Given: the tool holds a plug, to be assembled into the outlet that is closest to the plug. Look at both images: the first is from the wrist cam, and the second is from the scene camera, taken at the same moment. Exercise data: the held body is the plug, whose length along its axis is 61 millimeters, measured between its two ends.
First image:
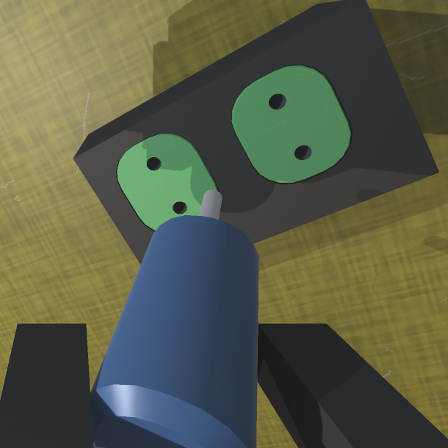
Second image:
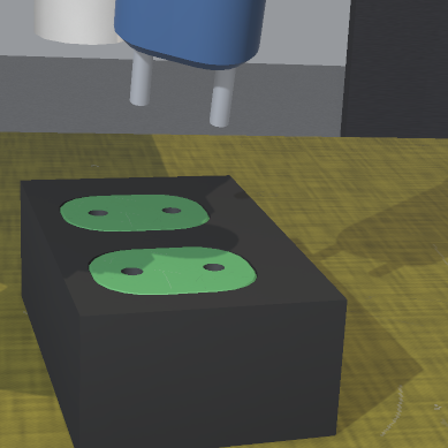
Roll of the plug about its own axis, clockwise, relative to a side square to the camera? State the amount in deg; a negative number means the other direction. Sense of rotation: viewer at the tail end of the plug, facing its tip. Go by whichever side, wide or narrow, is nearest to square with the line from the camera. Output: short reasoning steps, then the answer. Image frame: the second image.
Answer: Across its tip, its midline runs from (130, 101) to (227, 126)
Square to the camera, that would run from (127, 107) to (229, 120)
So it's rolled about 17° clockwise
=> 17

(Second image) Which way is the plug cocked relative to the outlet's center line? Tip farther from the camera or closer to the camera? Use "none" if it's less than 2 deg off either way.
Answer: farther

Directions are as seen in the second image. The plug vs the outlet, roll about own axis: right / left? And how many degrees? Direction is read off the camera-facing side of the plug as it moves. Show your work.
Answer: Across its tip, its midline runs from (130, 101) to (227, 126)
Matched to the outlet, that would run from (128, 113) to (228, 113)
So it's rolled about 32° left
=> left, 32 deg

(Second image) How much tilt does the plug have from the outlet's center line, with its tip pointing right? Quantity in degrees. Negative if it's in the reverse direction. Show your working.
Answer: Tip at (178, 113)
20 mm back along its center line: (187, 32)
If it were straight, that would be at (181, 25)
The difference has a component of 5.8 px right
At about 4.6 px/mm, that's 5.8 / 4.6 = 1.3 mm
Its tail end leans asin(1.3 / 20) = 4° that way, so its tip points left
=> -4

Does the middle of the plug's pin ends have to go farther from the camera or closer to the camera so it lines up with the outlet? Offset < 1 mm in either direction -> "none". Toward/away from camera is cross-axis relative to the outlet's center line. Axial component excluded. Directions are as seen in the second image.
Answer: closer

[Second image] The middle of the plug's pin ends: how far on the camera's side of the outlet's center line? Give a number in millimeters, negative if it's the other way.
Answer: -10.3
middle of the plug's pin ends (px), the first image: (208, 226)
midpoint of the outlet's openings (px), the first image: (167, 186)
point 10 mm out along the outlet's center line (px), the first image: (167, 197)
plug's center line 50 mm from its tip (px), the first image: (173, 403)
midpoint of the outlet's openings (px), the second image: (173, 269)
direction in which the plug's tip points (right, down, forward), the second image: [-0.18, 0.82, 0.55]
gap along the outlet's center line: 33.8 mm
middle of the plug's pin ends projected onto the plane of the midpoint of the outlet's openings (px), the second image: (174, 254)
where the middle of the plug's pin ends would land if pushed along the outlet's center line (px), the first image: (196, 179)

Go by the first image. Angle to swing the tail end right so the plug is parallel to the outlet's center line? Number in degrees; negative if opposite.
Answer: 14

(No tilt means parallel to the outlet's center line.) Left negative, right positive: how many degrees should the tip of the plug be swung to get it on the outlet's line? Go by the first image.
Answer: -14°
